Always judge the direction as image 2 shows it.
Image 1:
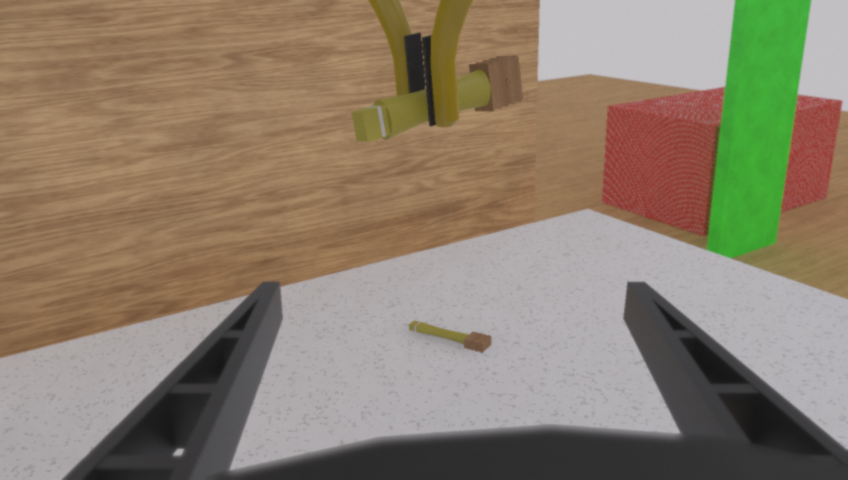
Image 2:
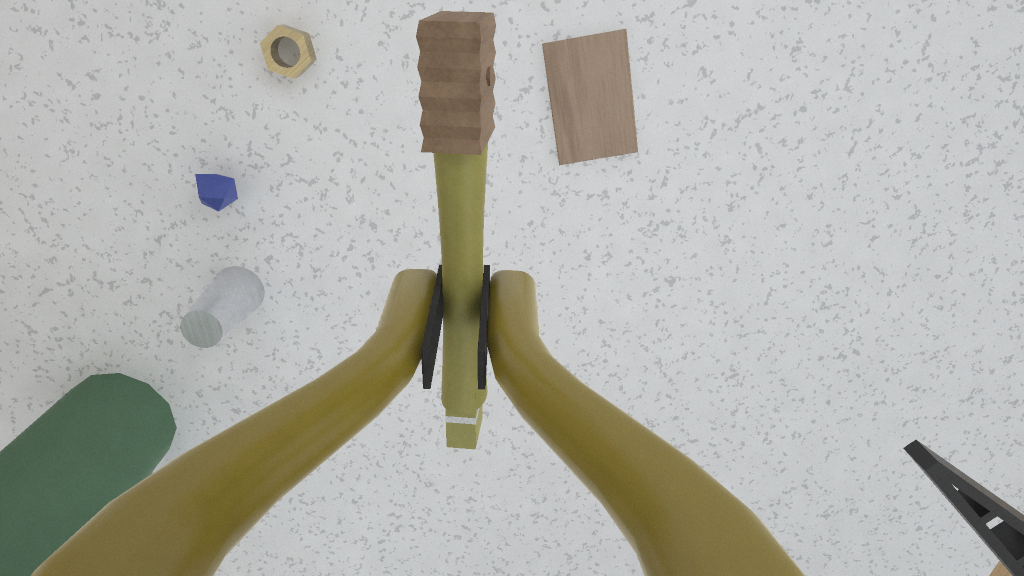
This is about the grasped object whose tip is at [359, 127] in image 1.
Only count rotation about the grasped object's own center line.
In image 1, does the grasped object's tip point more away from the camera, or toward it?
Toward

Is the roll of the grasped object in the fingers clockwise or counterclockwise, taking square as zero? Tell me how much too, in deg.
Clockwise, 6°

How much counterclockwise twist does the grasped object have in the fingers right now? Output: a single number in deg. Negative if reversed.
-6
